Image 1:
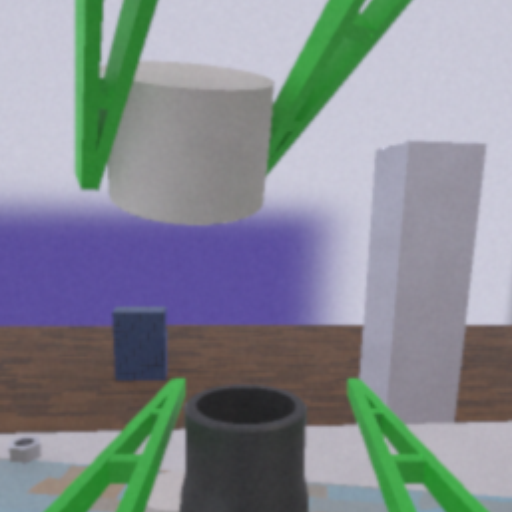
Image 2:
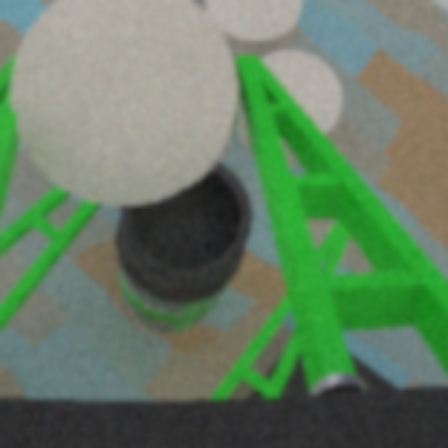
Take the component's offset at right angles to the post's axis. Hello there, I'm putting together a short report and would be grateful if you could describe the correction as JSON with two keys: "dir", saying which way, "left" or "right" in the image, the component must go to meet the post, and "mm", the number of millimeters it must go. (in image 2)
{"dir": "right", "mm": 11}
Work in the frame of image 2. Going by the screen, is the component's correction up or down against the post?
The correction is down on the screen.
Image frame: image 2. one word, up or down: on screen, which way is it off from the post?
up
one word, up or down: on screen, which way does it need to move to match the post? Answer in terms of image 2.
down
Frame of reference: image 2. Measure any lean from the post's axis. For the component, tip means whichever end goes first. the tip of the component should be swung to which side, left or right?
left
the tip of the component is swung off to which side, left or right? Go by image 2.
right
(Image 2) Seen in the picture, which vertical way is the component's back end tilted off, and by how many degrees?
Down, 17.3°
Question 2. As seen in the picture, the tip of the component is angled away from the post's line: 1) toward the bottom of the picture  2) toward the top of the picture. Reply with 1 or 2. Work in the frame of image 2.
2
